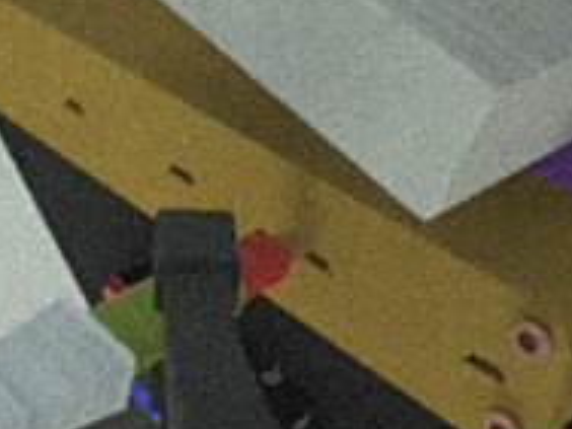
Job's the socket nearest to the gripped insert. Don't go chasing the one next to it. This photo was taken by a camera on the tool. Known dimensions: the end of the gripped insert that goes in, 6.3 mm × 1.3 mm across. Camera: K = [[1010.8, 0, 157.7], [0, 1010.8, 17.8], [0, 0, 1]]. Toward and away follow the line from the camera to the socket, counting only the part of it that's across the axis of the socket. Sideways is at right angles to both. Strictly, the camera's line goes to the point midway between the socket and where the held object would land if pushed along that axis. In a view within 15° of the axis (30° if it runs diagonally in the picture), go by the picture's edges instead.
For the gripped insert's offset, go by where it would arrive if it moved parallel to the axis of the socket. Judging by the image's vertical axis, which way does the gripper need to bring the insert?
Down

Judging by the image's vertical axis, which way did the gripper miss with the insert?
Up

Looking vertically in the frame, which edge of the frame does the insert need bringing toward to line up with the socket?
The bottom edge

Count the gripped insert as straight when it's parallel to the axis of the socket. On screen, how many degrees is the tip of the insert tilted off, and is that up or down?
2°, up
